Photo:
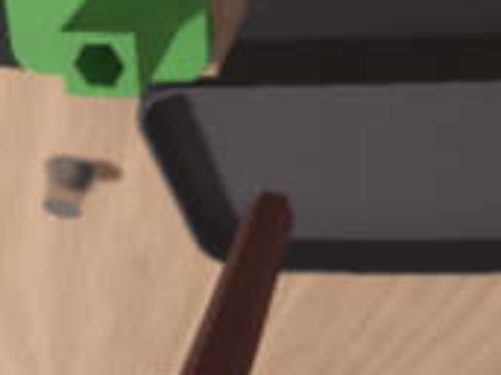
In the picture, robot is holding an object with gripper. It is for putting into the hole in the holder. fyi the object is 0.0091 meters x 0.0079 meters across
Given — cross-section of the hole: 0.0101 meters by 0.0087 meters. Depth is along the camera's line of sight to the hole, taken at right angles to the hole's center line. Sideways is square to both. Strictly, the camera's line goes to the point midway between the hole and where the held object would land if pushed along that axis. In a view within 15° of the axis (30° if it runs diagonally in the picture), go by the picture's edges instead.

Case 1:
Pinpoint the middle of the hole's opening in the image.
(99, 65)
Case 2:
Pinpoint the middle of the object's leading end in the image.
(271, 210)
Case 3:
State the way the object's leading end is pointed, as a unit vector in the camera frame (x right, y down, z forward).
[0.22, -0.19, 0.96]
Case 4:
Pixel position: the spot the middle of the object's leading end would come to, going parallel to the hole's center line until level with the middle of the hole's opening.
(274, 201)
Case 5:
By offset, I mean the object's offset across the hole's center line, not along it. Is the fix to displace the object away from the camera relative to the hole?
No
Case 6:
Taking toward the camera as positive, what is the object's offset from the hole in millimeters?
-11.3 mm
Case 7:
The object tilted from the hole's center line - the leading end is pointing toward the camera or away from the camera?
away
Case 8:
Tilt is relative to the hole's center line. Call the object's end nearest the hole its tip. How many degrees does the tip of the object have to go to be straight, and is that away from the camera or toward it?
9.3°, toward the camera
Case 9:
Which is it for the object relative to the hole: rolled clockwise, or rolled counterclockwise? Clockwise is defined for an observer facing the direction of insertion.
clockwise
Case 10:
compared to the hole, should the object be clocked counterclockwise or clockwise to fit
counterclockwise
